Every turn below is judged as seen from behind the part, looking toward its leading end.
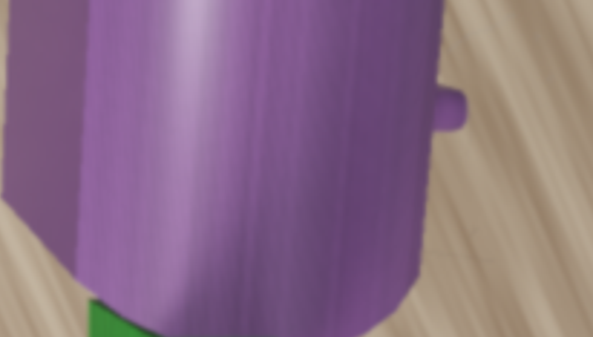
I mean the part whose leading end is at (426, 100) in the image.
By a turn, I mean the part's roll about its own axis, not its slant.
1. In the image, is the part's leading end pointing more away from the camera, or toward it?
away
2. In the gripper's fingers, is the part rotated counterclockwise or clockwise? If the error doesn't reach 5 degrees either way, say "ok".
clockwise
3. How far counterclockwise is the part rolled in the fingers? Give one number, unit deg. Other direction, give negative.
-9
